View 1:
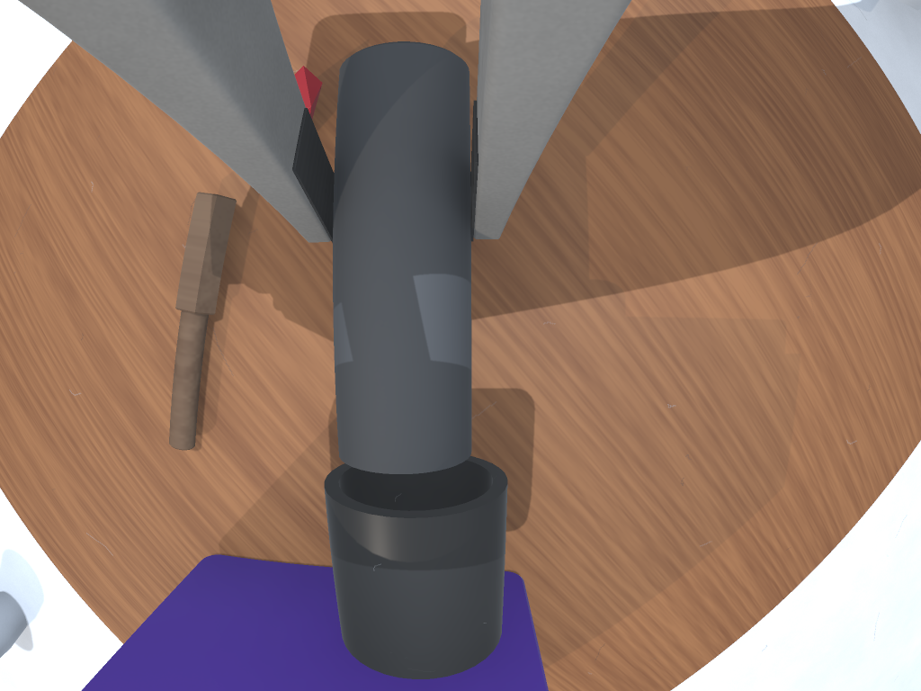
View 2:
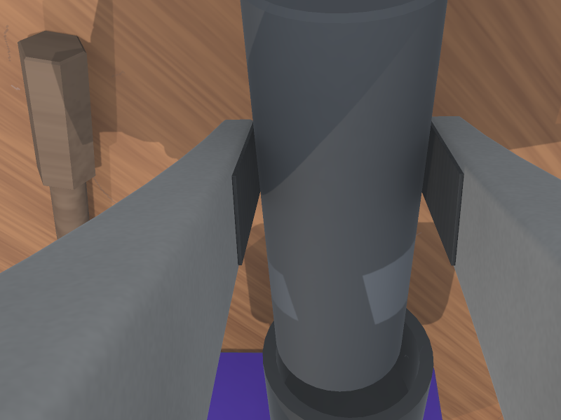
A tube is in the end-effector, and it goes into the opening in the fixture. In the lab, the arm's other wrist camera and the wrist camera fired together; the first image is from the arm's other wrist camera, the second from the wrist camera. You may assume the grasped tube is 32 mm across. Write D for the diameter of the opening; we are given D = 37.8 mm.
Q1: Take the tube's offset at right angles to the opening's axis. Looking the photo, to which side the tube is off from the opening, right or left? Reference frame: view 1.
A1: Left
